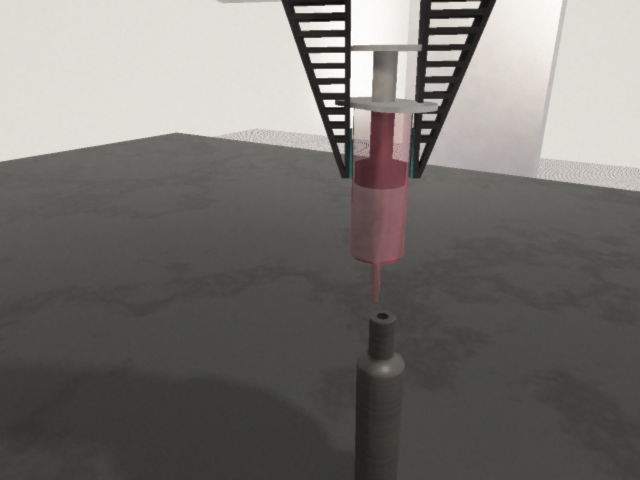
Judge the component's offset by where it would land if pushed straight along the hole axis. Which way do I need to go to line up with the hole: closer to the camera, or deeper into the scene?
Deeper into the scene.

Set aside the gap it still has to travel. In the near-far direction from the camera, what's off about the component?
It's too near the camera.

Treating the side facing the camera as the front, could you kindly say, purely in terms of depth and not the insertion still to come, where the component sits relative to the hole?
In front of it

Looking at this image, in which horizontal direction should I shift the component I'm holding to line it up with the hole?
To the right.

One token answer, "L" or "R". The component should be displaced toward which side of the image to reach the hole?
R

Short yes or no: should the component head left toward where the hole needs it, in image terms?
No
